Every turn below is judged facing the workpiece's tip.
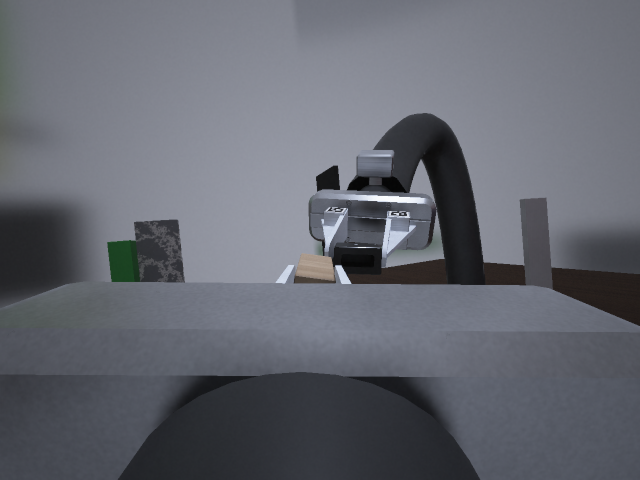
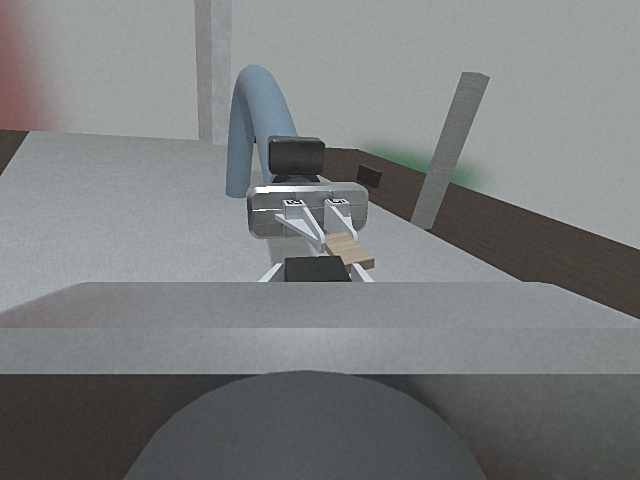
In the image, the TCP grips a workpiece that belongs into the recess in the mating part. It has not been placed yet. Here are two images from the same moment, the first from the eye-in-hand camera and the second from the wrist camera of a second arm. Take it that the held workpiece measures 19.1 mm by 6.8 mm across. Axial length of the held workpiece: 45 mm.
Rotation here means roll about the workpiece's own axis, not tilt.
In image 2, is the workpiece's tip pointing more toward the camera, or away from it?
toward
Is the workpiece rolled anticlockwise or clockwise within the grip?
anticlockwise
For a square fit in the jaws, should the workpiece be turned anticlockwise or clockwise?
clockwise
